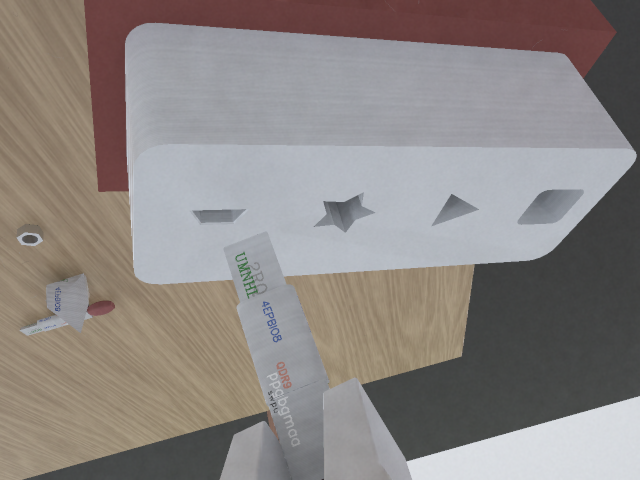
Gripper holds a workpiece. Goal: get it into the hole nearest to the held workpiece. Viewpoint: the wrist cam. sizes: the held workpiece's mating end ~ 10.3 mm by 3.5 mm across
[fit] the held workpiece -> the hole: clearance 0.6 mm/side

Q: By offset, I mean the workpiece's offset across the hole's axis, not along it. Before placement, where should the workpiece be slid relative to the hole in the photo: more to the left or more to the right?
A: It should be slid more to the left.
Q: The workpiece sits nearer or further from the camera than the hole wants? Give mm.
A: Further, 1.1 mm.
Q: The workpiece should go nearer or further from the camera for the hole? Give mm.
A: Nearer, 1.1 mm.
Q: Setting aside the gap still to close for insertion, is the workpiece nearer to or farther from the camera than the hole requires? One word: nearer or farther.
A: farther
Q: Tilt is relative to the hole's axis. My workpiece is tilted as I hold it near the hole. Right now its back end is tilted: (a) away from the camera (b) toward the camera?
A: a
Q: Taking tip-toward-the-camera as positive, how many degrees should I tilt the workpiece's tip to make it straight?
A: -3 degrees
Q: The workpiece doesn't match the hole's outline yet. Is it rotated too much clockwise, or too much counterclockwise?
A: It's rotated too much counterclockwise.
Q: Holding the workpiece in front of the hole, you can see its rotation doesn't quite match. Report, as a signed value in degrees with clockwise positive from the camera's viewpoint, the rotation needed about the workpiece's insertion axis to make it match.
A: +23 degrees
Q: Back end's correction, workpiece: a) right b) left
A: b
